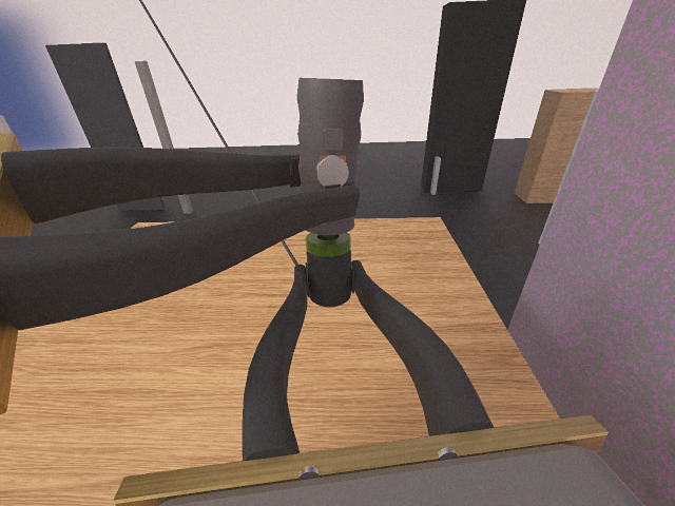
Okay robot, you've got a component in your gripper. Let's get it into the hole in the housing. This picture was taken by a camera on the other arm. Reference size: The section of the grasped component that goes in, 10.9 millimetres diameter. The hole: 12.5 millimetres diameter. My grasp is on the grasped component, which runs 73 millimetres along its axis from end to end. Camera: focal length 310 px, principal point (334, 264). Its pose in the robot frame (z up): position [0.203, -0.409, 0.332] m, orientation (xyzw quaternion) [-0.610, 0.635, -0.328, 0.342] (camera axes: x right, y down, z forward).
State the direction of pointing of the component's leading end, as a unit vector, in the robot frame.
[-0.04, 0.07, -1.00]
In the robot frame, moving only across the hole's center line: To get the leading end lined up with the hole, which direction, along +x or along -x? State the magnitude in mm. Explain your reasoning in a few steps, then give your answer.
Move right ≈ 0.5 mm, along [0.01, -1.00, -0.01]
Move farther from the camera ≈ 1.7 mm, along [0.99, 0.01, -0.13]
x: 0.5 × 0.01 + 1.7 × 0.99 = 1.7 mm
=> 1.7 mm +x
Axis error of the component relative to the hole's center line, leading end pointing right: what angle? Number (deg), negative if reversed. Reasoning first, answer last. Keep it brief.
Leading end at (327, 232)
50 mm back along its center line: (329, 135)
If it were straight, that would be at (323, 134)
The difference has a component of 6.0 px right
At about 2.11 px/mm, that's 6.0 / 2.11 = 2.8 mm
Its tail end leans asin(2.8 / 50) = 3° that way, so its leading end points left
=> -3
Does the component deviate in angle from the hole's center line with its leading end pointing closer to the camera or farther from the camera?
Farther
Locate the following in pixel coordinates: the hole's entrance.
(328, 236)
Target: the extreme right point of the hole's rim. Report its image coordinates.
(339, 236)
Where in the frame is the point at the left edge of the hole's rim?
(317, 236)
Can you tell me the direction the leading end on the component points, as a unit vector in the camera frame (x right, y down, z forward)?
[-0.04, 0.86, 0.52]
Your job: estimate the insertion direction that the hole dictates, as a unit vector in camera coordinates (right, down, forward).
[0.02, 0.90, 0.44]
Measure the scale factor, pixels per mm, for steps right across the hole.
1.8
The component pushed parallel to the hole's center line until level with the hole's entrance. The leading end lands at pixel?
(327, 237)
